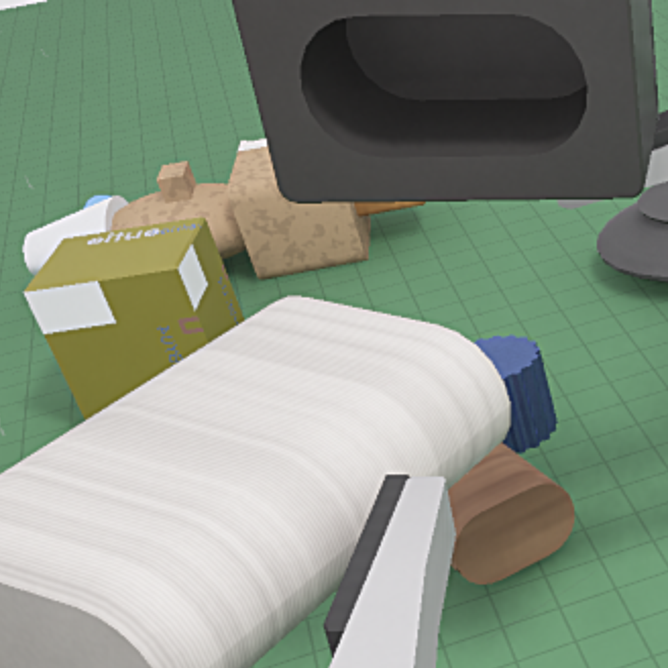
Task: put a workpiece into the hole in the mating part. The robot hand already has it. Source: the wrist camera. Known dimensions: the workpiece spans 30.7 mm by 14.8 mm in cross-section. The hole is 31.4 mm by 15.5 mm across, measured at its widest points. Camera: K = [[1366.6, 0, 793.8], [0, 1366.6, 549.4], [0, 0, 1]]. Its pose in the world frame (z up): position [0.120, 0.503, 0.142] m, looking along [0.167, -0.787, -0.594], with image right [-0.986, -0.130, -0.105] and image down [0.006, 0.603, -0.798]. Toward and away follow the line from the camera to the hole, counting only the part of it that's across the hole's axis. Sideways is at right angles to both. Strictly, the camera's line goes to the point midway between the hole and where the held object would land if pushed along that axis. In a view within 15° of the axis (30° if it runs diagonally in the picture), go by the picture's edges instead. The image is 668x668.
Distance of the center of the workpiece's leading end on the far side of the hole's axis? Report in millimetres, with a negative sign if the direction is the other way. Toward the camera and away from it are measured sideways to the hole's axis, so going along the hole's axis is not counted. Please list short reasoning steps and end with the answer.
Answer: Tip at (390, 370), hole at (444, 87)
Gap along the axis ≈ 25.9 mm
Pushed straight in, it lands at (440, 263)
Its miss has a component of 153.9 px further from the camera
Scale that way ≈ 7.94 px/mm
Offset = 153.9 / 7.94 = 19.4 mm
Answer: 19.4
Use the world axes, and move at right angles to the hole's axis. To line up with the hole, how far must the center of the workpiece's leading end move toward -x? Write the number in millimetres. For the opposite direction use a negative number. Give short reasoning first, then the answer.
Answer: Move to the right ≈ -8.3 mm, along [-0.77, -0.11, -0.63]
Move further from the camera ≈ -19.4 mm, along [0.63, 0.09, -0.77]
x: -8.3 × -0.77 + -19.4 × 0.63 = -5.8 mm
Answer: 5.8
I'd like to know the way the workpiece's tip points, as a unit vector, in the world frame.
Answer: [-0.27, -0.96, -0.03]
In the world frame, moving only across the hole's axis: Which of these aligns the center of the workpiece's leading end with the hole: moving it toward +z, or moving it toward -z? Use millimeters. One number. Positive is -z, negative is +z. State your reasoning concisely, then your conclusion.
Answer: Move to the right ≈ -8.3 mm, along [-0.77, -0.11, -0.63]
Move further from the camera ≈ -19.4 mm, along [0.63, 0.09, -0.77]
z: -8.3 × -0.63 + -19.4 × -0.77 = 20.2 mm
Answer: -20.2
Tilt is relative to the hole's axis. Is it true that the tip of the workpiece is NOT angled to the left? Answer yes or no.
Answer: yes
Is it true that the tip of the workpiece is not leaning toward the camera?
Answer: No
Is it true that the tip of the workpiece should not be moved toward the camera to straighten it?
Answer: Yes
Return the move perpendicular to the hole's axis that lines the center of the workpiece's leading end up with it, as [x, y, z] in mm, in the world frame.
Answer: [-5.8, -0.8, 20.3]
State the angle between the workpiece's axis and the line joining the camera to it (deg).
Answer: 49°
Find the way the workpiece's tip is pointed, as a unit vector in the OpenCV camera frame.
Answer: [0.40, -0.56, 0.73]
